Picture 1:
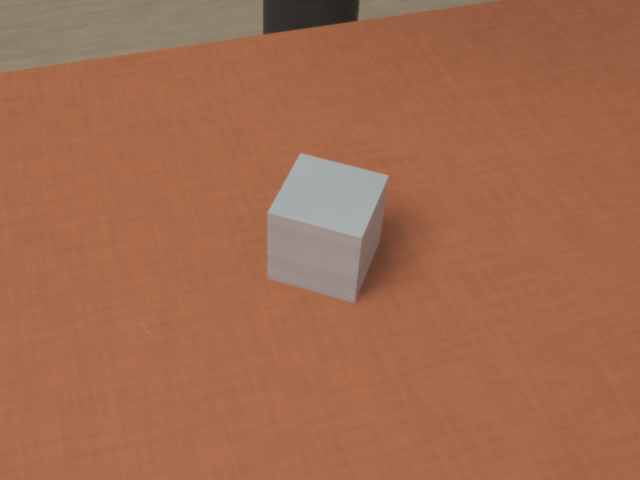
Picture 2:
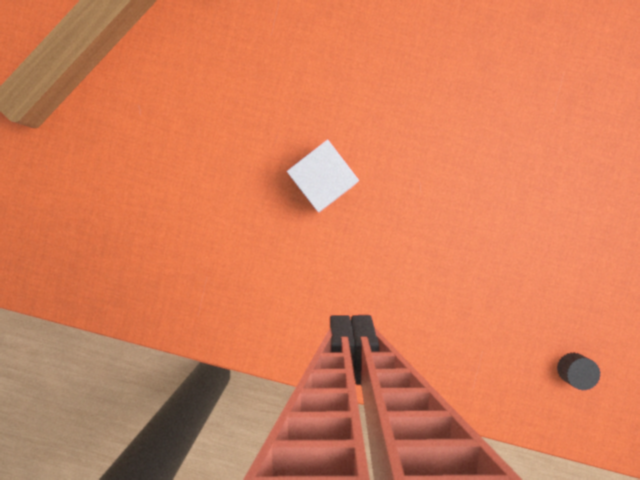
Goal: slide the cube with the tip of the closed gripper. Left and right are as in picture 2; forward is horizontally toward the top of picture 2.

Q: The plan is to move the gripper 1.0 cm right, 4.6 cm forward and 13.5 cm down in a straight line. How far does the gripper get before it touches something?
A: All the way
